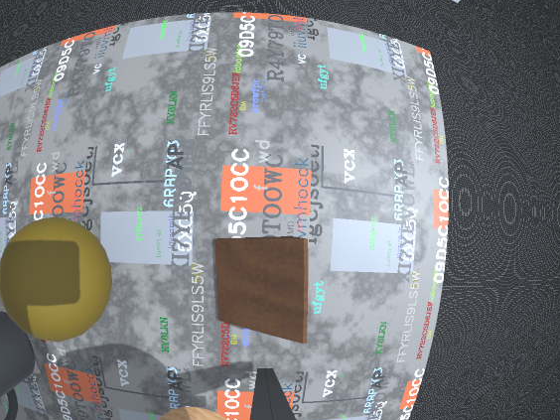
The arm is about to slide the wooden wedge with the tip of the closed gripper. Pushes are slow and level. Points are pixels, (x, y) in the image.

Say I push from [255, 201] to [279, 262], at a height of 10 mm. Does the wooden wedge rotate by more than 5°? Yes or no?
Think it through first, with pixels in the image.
In the image, it goes mostly down.
The center of mass is at [267, 283].
The push's line passes right of the center of mass.
Pushing down, right of the center of mass, turns it clockwise.
Answer: Yes
